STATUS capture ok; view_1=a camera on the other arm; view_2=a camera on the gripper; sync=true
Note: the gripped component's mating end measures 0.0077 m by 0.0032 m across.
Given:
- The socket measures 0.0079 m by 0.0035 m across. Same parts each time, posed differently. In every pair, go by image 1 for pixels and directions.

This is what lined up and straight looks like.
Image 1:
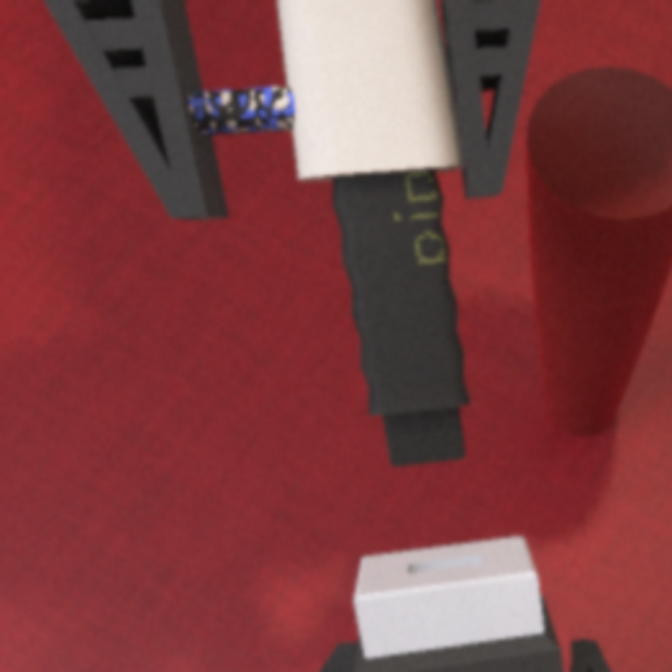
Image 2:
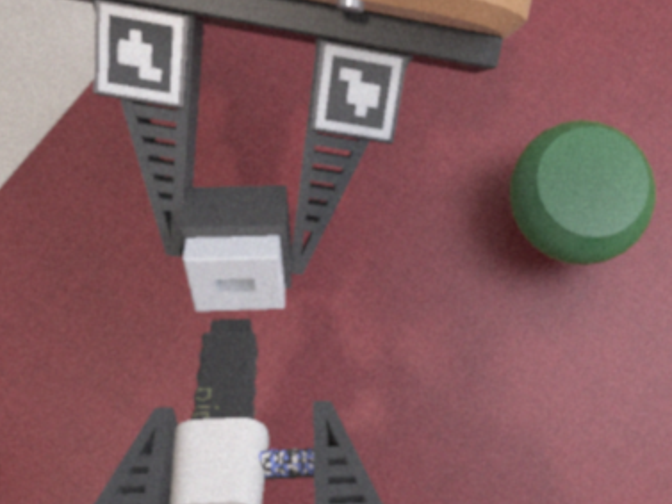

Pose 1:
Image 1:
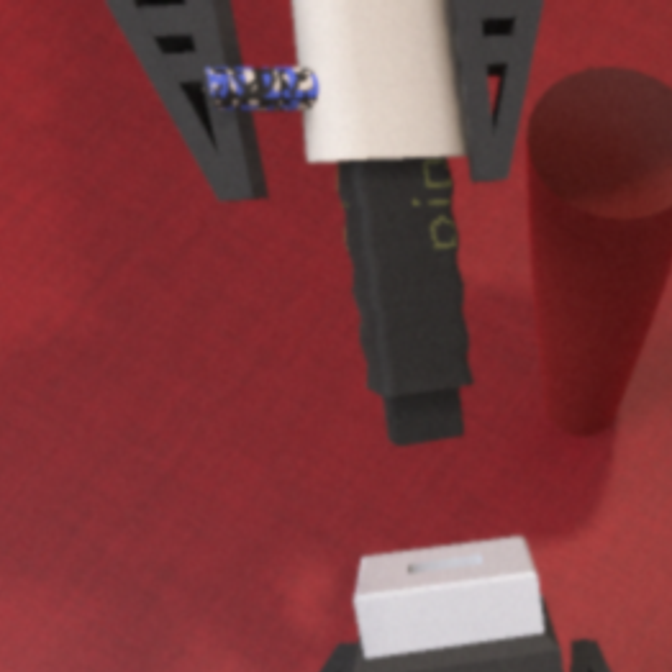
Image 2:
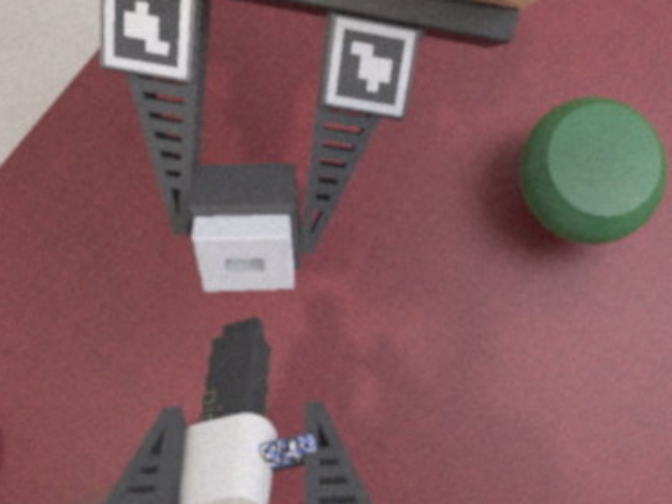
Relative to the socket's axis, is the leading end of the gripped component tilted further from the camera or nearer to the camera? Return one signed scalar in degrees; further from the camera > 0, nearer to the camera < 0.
3

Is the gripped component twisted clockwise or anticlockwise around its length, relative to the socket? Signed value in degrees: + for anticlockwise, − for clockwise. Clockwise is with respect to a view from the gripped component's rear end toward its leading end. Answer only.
18

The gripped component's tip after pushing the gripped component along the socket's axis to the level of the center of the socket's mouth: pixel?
(444, 552)

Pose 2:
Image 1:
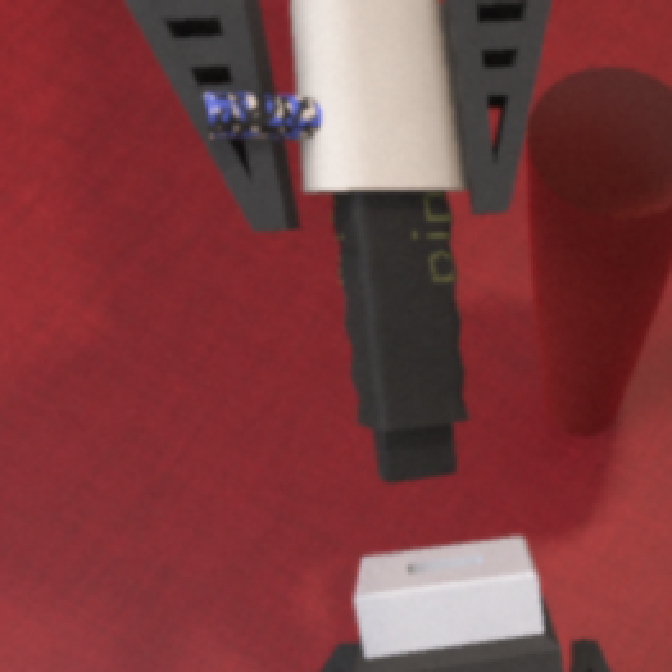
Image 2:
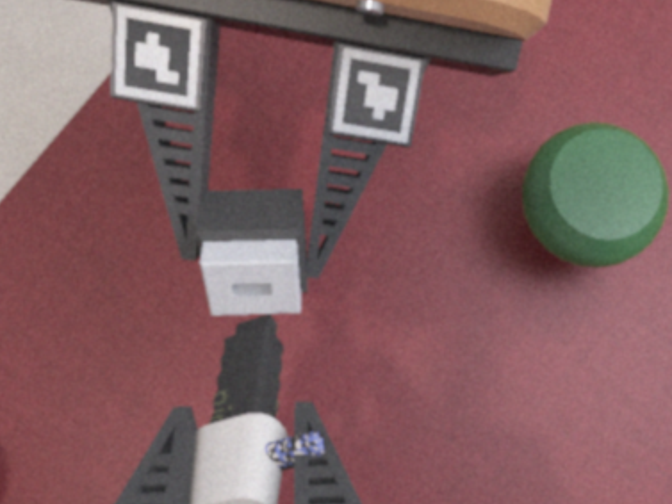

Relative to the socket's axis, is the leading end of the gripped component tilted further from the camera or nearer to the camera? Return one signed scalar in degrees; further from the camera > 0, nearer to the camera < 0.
0

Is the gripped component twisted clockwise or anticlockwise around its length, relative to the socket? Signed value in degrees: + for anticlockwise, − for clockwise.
23

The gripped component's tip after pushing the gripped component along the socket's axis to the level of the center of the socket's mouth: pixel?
(432, 565)
